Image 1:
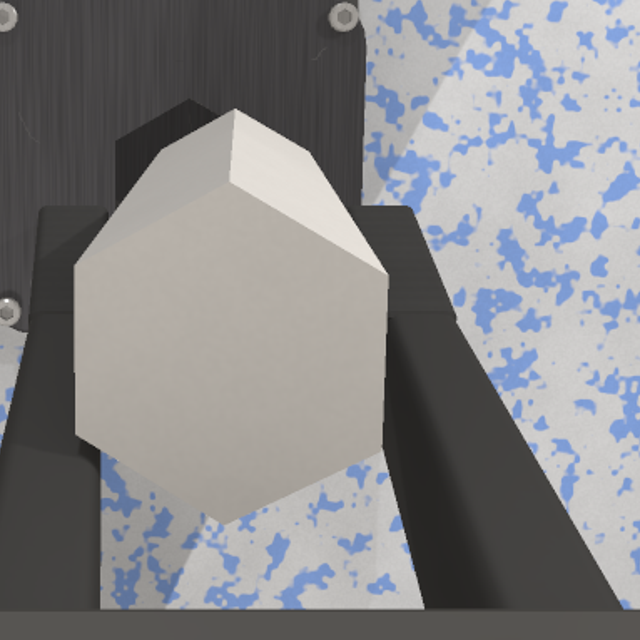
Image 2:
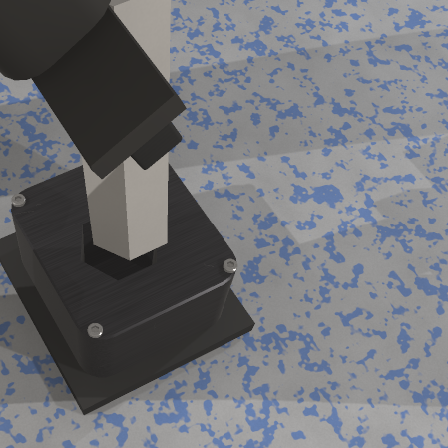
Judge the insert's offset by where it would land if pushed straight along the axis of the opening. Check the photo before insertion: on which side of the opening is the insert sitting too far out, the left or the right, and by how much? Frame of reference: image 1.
The right, 7.1 mm
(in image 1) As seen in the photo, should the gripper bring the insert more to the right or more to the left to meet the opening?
It should bring it more to the left.
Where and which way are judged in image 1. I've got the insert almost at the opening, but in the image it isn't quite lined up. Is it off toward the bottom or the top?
top
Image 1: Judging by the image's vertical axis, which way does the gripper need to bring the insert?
Down
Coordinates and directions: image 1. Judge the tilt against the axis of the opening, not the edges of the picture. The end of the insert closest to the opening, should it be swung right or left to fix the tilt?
It should be swung left.
